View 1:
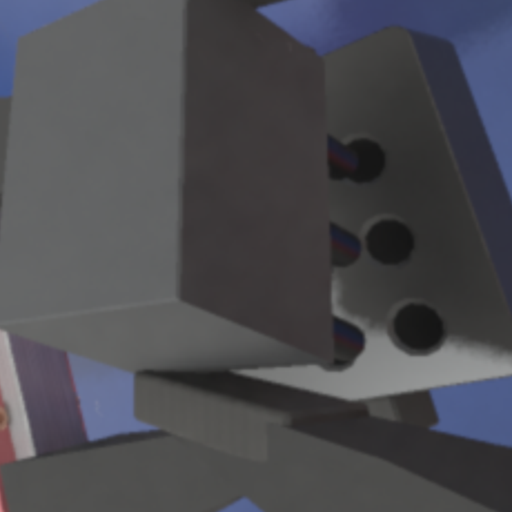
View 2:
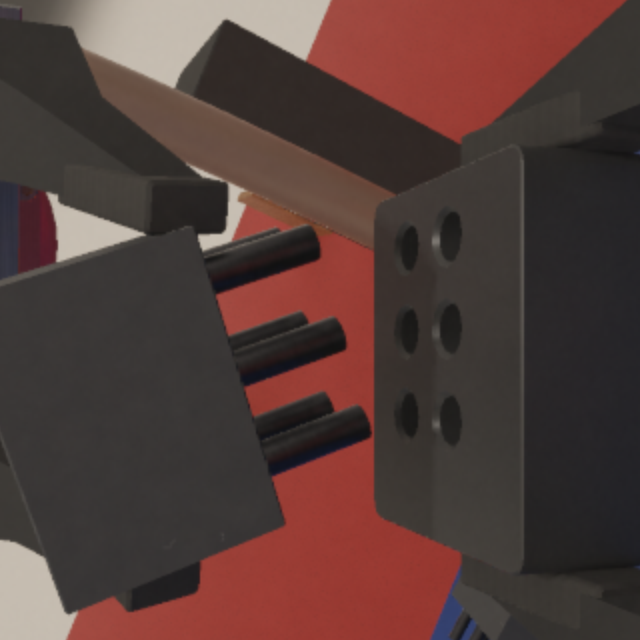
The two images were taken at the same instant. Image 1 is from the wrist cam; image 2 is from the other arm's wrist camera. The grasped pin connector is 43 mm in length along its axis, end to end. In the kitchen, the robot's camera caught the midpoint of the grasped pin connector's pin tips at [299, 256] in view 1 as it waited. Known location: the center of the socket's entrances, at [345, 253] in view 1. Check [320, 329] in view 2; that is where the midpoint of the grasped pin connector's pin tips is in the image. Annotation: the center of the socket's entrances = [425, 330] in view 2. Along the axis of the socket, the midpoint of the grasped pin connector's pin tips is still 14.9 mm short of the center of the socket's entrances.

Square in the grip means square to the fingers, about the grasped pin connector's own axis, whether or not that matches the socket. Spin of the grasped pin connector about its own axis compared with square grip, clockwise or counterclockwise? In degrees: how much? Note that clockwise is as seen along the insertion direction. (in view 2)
11° counterclockwise
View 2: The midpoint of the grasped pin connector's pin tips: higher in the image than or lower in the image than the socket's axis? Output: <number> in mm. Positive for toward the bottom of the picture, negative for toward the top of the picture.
0.1
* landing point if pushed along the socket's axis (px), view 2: [423, 330]
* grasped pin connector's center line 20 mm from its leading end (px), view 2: [180, 379]
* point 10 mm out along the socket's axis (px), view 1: [312, 256]
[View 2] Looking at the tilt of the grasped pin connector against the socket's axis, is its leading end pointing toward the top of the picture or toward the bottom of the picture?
up
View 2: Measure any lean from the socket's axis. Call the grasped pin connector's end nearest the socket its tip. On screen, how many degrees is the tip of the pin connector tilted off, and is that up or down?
19°, up
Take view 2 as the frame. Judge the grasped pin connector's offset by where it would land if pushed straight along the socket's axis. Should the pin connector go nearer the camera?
Yes
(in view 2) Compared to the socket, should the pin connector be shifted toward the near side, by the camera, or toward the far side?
Toward the near side, 0.6 mm.
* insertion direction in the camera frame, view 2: [0.97, 0.00, 0.25]
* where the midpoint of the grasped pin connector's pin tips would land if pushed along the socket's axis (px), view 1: [349, 252]
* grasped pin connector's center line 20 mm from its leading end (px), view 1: [209, 211]
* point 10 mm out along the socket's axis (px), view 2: [357, 329]
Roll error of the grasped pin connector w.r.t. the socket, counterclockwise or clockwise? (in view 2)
clockwise
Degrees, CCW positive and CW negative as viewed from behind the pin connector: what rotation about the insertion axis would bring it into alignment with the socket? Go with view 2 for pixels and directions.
7°
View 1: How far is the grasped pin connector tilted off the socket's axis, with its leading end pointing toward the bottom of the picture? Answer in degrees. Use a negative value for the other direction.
19
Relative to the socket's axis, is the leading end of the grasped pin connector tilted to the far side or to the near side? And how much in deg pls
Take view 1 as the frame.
3° to the near side
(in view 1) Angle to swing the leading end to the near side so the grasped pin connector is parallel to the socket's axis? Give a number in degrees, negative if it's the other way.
-3
